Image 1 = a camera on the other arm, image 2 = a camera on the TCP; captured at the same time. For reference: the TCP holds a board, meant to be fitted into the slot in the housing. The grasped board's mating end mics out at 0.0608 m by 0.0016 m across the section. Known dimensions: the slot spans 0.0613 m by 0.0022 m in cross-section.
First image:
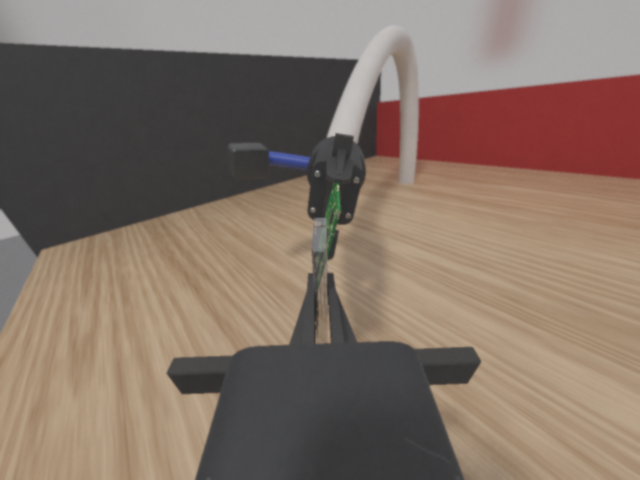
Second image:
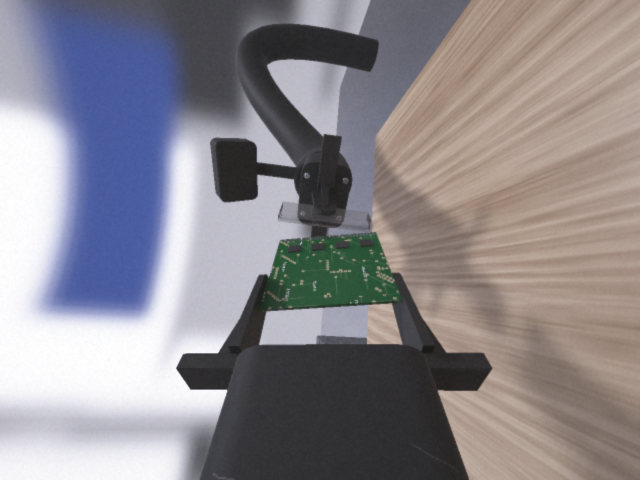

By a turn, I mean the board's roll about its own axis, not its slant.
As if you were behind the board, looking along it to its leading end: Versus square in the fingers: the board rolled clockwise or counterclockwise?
Counterclockwise
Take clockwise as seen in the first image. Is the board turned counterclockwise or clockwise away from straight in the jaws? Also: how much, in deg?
4° clockwise
